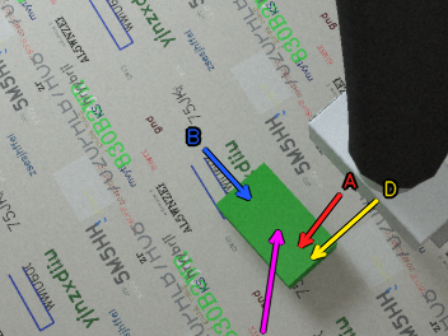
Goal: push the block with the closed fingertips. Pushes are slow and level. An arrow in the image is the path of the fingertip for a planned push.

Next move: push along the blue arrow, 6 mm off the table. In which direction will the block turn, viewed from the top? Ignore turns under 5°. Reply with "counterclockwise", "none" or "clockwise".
none
